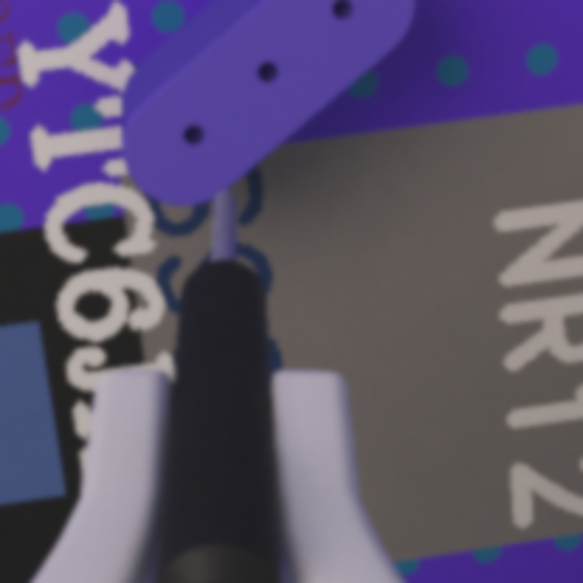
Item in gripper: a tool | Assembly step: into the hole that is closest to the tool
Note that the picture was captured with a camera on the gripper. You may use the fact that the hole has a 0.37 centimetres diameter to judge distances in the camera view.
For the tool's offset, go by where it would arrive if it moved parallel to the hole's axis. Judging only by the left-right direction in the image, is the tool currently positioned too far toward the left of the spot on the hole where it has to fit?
No
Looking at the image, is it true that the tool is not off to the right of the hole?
No
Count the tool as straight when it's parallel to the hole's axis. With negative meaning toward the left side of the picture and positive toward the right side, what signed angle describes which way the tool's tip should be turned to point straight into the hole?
-5°
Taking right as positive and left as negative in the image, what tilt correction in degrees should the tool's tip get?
-5°
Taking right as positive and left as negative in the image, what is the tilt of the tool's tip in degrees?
5°
